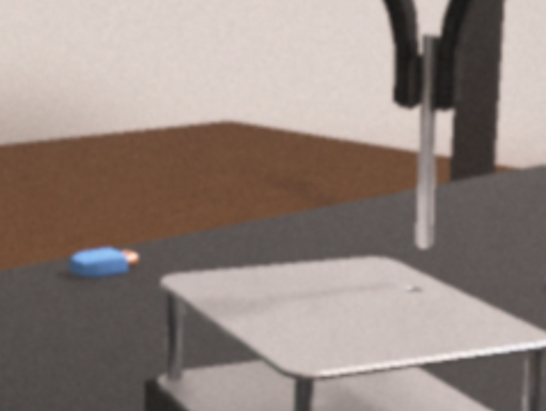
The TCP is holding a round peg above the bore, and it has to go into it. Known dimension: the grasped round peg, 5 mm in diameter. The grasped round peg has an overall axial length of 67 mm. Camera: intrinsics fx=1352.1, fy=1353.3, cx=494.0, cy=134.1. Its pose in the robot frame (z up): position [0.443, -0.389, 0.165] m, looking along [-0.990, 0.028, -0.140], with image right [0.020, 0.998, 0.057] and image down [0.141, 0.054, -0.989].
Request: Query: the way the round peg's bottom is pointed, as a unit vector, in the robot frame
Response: [-0.08, 0.02, -1.00]
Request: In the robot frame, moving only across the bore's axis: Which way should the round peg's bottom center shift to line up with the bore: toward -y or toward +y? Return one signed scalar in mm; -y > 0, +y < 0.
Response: 2.3
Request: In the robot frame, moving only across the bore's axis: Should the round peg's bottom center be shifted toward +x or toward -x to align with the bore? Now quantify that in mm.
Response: Hard to tell from this view: somewhere between 7.0 mm +x and 19.0 mm +x. A closer look or another angle would help.
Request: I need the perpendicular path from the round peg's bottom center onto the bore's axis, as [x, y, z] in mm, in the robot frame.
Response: [10.0, -2.3, 0.0]
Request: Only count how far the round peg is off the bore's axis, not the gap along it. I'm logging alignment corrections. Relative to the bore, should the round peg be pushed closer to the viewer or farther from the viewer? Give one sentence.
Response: It should be pushed closer to the viewer.
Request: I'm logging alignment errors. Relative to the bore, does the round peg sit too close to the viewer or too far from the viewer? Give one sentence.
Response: It sits too far from the viewer.
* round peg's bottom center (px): (424, 246)
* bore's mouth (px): (413, 289)
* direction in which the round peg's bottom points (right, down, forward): [-0.04, 0.97, 0.22]
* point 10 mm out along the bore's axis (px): (415, 257)
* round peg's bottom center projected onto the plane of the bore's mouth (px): (422, 281)
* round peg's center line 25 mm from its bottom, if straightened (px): (428, 166)
